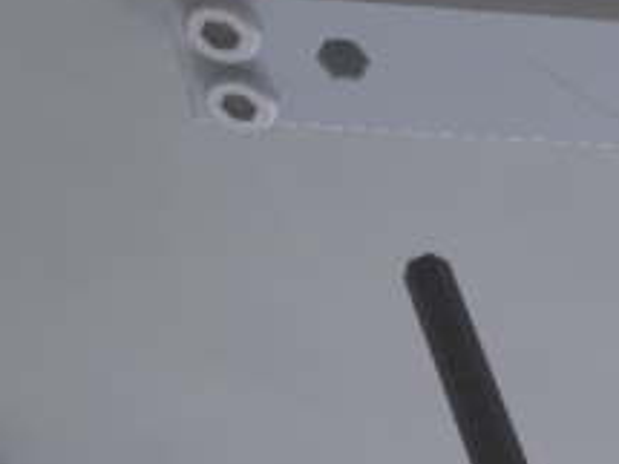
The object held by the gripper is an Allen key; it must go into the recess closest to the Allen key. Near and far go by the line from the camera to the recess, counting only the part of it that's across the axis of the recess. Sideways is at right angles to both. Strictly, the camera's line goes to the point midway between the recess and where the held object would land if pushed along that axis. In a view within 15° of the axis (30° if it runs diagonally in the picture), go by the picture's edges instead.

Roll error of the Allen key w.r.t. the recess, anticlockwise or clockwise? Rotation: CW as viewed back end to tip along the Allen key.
anticlockwise
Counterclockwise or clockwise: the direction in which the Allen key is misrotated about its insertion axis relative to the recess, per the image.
counterclockwise
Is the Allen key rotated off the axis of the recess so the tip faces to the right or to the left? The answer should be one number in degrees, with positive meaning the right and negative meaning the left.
-20
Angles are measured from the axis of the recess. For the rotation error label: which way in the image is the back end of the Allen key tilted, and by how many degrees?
Right, 20°
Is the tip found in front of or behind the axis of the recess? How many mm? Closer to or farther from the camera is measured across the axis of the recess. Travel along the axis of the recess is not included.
behind, 9.6 mm
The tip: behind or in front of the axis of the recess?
behind
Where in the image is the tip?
(425, 267)
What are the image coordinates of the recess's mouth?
(341, 59)
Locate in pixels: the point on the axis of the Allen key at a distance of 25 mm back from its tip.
(497, 460)
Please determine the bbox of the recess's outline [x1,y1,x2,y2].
[315, 40, 367, 78]
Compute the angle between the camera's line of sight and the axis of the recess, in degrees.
40 degrees
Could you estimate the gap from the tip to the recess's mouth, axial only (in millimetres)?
15.1 mm
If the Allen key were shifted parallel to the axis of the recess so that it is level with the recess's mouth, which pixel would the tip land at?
(445, 163)
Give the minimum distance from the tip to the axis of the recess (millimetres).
15.0 mm
